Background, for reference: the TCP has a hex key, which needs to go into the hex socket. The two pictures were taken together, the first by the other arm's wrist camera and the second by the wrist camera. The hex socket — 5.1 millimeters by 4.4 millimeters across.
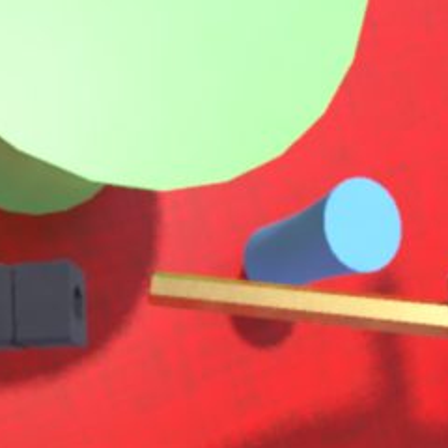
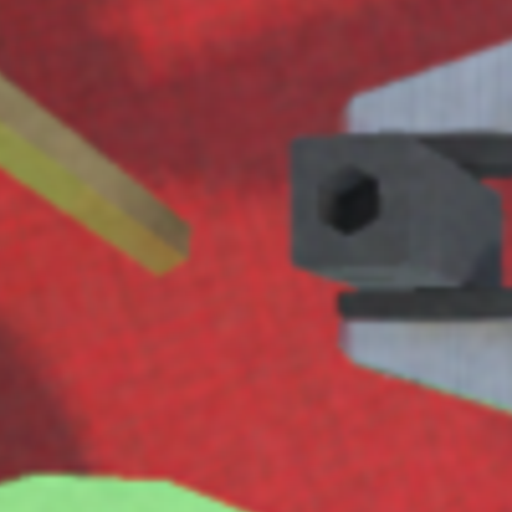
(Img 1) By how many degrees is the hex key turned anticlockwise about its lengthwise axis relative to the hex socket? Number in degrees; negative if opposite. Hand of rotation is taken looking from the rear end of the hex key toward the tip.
-3
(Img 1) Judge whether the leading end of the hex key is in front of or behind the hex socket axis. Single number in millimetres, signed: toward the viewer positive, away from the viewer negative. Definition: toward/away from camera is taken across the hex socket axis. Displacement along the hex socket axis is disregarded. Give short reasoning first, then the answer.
Img 1: tip at x=150, y=288, hex socket at x=78, y=305
Img 2: tip at x=164, y=243, hex socket at x=348, y=200
Let g be the gap along the axis, d the offset away from img 1's camera, and s the offset downward in img 1
s ≈ -1.6 mm
In img 1 it looks 9.6 mm out along the axis: 0.97 g + 0.22 d = 9.6
In img 2 it looks 9.8 mm out along the axis: 0.32 g + 0.77 d + 0.56 s = 9.8
Solving: g = 7.4 mm, d = 10.8 mm
=> -10.8
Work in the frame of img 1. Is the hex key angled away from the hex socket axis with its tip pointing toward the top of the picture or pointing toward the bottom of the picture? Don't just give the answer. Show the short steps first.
Tip at x=150, y=288
30 mm back along its center line: x=391, y=313
If it were straight, that would be at x=393, y=274
The difference has a component of 39.4 px toward the bottom of the picture
At about 8.29 px/mm, that's 39.4 / 8.29 = 4.8 mm
Its rear end leans asin(4.8 / 30) = 9° that way, so its tip points toward the top of the picture
=> up
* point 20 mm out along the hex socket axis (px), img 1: x=250, y=295
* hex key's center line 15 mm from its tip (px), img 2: x=68, y=173
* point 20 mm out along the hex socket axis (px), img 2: x=248, y=153
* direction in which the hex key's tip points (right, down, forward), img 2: [0.30, 0.27, 0.91]
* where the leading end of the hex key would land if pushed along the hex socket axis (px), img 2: x=204, y=255
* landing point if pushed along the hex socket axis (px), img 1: x=95, y=291
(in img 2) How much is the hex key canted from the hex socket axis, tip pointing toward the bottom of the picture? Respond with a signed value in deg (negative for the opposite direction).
9
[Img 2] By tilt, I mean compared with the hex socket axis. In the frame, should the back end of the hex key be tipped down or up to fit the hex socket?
down
